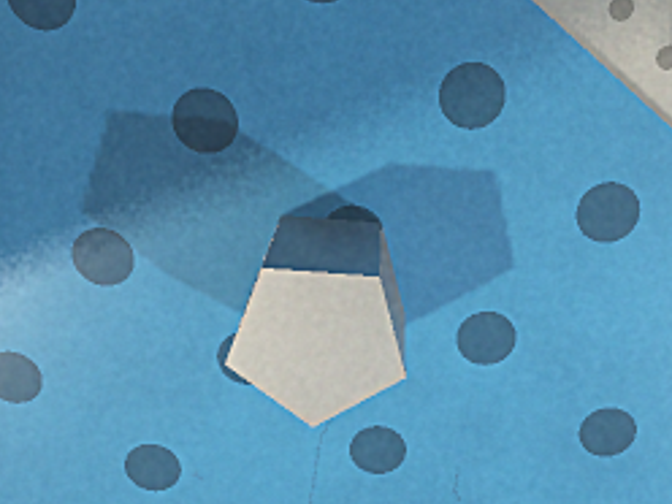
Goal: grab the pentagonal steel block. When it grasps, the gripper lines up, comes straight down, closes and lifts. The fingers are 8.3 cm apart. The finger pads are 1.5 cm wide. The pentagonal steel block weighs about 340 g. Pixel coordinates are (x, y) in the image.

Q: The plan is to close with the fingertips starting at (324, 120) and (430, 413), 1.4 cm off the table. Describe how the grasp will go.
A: It's held firmly, and lifts cleanly.
